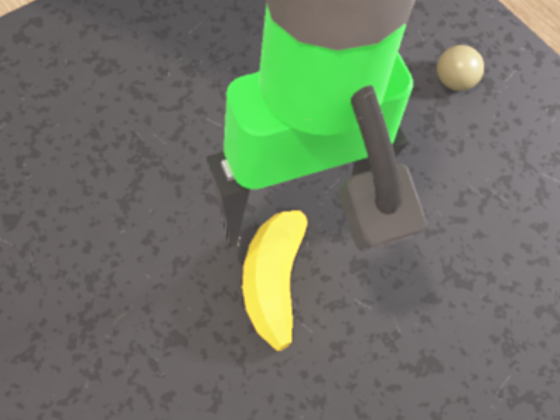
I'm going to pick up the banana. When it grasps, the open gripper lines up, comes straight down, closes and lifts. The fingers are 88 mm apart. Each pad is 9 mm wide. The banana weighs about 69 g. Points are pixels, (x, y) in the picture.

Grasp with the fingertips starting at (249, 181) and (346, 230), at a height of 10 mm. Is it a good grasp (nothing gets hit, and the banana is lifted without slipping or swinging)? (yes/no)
no
